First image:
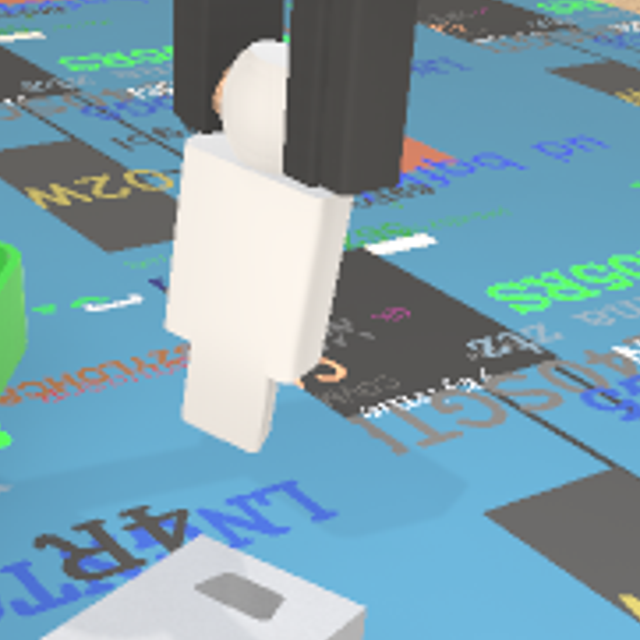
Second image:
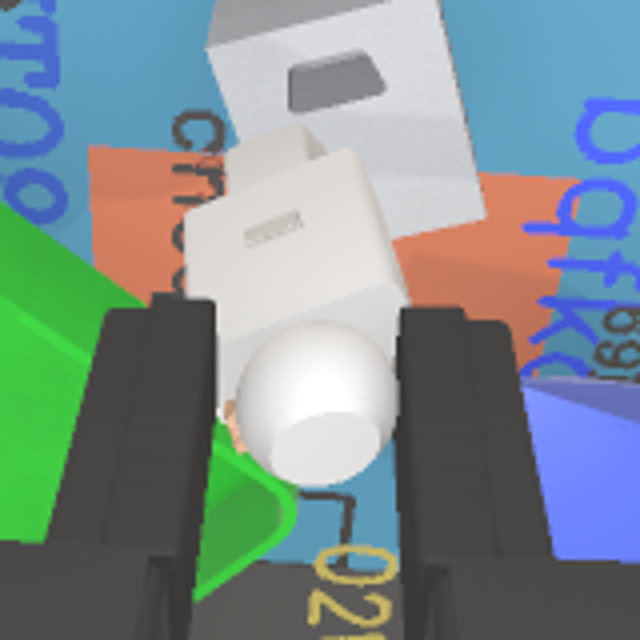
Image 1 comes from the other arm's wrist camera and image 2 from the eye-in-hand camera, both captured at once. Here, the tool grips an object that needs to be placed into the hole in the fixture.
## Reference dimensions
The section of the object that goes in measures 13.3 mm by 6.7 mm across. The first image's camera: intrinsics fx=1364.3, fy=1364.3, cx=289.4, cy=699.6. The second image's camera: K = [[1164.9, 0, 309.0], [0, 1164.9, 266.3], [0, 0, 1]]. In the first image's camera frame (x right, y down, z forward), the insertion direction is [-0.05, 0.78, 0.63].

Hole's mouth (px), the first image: (242, 594)
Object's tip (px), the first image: (228, 428)
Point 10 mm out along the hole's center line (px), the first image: (244, 539)
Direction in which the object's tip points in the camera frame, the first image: [-0.16, 0.71, 0.68]
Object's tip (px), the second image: (271, 156)
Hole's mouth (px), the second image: (332, 81)
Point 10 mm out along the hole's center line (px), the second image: (332, 115)
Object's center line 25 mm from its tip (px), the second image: (292, 267)
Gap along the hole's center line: 25 mm
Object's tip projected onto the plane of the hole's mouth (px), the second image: (279, 67)
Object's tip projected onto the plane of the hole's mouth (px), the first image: (225, 568)

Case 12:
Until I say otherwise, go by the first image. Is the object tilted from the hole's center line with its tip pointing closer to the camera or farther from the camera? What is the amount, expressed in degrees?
5° farther

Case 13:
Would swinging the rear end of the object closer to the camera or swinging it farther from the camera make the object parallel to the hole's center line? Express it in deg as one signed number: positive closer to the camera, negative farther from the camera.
-5

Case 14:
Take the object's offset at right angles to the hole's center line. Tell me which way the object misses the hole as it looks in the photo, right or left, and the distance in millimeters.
Left, 3 millimeters

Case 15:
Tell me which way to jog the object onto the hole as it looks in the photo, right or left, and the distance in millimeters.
Right, 3 millimeters

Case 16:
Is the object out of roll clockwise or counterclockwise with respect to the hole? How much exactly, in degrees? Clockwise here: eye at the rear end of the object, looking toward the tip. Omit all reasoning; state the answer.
6° counterclockwise

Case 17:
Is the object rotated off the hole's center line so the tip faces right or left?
Left

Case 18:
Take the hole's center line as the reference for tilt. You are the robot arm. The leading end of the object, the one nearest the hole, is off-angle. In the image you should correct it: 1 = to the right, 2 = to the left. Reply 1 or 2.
1

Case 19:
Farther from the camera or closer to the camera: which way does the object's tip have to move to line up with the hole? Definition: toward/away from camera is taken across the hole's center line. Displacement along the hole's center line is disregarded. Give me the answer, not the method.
Closer

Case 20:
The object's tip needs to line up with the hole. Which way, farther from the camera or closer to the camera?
Closer
